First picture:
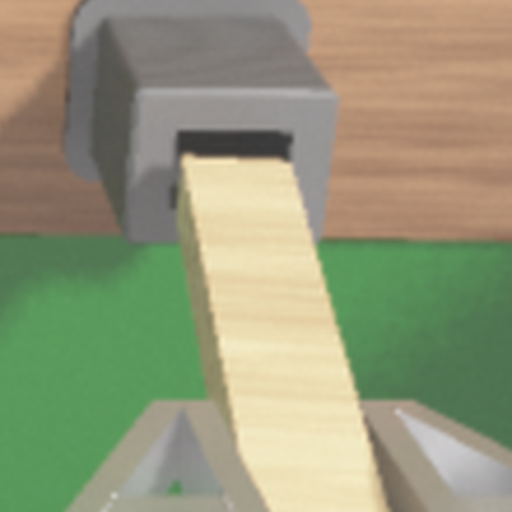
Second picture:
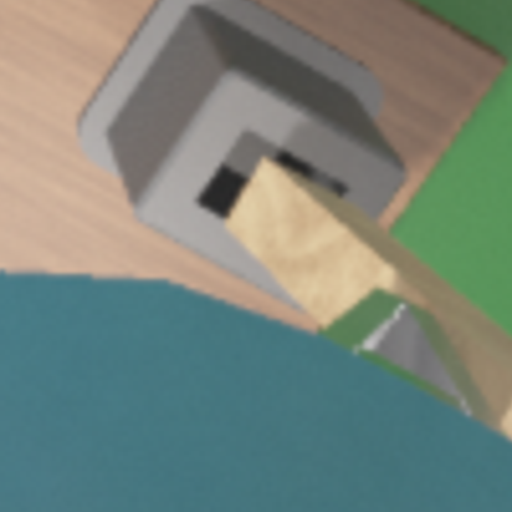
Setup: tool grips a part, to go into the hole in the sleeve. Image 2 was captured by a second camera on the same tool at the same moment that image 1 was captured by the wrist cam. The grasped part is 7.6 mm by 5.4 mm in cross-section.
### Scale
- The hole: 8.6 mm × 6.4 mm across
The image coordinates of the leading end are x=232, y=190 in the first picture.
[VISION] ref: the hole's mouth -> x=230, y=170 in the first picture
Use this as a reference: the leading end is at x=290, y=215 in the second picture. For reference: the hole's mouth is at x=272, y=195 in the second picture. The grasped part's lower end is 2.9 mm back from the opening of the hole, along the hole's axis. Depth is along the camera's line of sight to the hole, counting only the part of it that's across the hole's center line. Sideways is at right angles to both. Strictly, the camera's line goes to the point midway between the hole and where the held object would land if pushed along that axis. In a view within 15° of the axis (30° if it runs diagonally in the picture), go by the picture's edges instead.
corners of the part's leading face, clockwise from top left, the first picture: x=182, y=156, x=290, y=162, x=281, y=223, x=175, y=217
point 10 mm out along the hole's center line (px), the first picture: x=266, y=235
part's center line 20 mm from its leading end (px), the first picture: x=273, y=371
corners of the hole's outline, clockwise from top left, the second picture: x=245, y=127, x=350, y=187, x=298, y=261, x=193, y=202
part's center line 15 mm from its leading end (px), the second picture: x=384, y=301
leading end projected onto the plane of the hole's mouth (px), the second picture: x=280, y=197
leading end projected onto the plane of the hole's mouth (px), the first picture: x=222, y=172
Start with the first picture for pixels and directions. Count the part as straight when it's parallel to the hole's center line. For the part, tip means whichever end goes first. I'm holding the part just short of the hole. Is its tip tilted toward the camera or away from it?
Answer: Toward the camera.
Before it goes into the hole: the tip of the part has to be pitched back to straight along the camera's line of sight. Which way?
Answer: Away from the lens
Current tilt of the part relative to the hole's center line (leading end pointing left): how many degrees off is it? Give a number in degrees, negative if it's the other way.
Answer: -9
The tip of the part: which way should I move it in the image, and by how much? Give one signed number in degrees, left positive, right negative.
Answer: 9°
